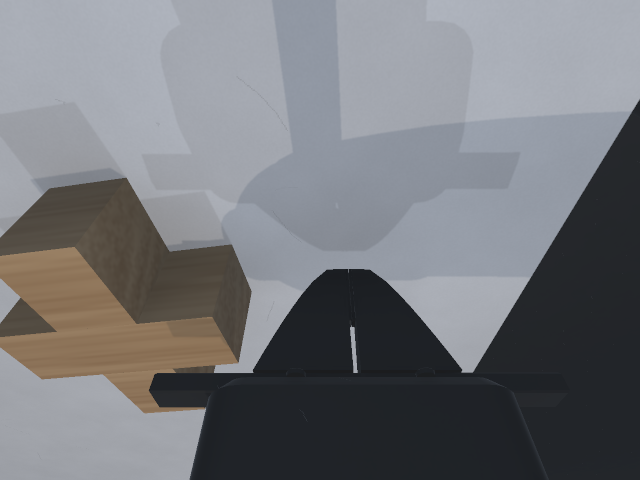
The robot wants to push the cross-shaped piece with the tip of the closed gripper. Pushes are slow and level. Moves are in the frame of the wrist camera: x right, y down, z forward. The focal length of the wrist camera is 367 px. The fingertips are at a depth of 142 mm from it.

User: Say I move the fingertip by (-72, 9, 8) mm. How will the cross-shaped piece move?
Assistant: It slides along with almost no turn.

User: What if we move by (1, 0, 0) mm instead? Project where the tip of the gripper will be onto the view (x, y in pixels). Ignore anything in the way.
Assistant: (351, 272)
